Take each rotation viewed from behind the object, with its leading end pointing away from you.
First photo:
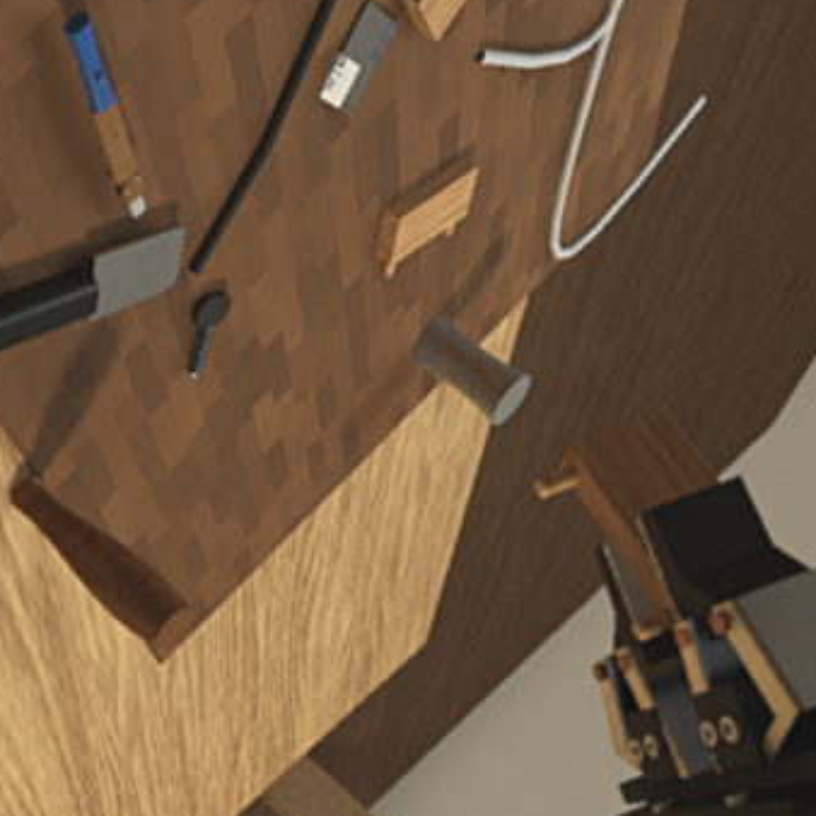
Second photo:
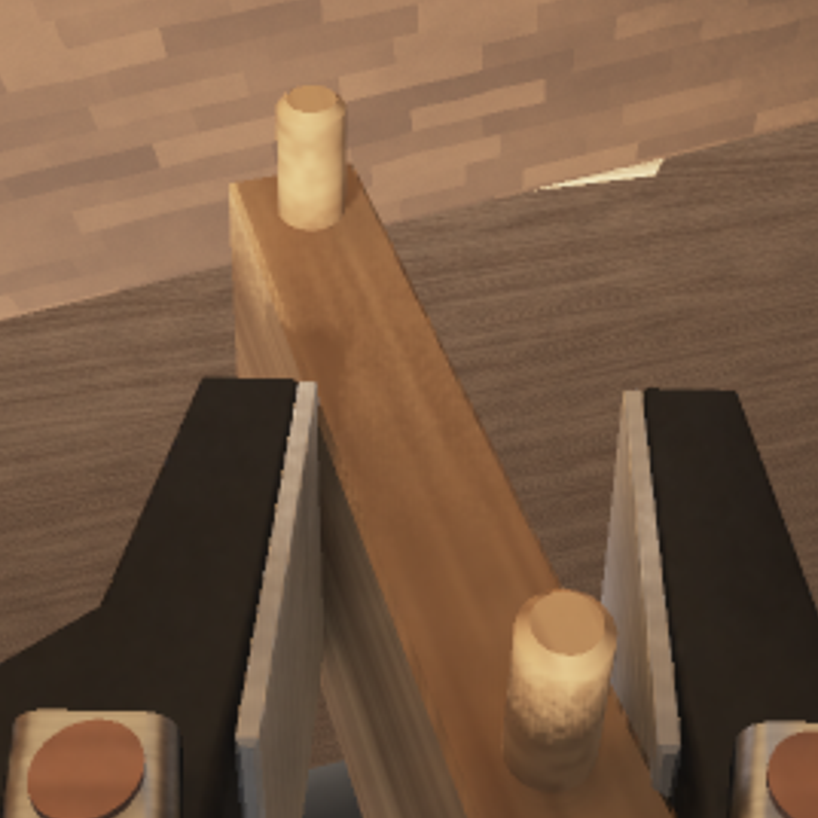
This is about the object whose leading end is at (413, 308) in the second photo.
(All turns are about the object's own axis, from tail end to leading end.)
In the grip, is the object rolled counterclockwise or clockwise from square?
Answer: Clockwise
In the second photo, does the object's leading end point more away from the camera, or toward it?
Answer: Toward
